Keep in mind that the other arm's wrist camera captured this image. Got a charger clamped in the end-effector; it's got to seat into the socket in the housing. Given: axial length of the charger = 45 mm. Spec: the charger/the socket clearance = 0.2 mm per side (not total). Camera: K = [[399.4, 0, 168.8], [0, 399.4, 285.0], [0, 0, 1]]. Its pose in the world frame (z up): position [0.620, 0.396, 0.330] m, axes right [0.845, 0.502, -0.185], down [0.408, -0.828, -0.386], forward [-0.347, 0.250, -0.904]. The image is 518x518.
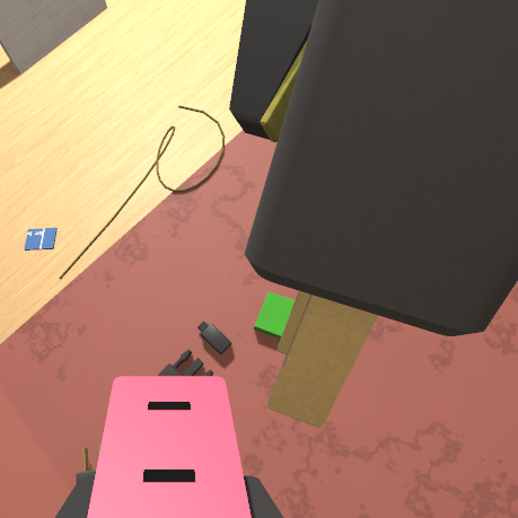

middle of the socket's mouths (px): [169, 437]
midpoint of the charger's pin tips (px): [296, 383]
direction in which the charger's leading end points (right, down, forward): [-0.18, 0.87, 0.46]
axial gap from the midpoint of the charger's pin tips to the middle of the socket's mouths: 10.4 mm
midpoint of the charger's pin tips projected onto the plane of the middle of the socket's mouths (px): [285, 441]

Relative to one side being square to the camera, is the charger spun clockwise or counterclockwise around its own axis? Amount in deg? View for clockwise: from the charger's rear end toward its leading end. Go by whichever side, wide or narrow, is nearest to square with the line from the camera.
counterclockwise, 10°

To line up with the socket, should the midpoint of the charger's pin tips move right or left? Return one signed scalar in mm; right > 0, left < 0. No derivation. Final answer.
-16.4

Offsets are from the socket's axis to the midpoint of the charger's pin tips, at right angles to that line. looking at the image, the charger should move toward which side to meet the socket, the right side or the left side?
the left side

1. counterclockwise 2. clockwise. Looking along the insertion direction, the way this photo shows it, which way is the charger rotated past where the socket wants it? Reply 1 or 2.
2

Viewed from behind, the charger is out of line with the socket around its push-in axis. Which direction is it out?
Clockwise

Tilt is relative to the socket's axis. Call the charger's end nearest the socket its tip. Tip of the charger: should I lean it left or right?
Right.

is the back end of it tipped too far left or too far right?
right

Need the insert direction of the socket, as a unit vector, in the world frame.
[0.21, -0.63, -0.75]

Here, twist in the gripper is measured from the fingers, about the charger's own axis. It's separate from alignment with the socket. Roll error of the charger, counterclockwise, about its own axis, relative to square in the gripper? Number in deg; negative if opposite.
26

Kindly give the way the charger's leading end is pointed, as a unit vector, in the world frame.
[0.04, -0.70, -0.71]
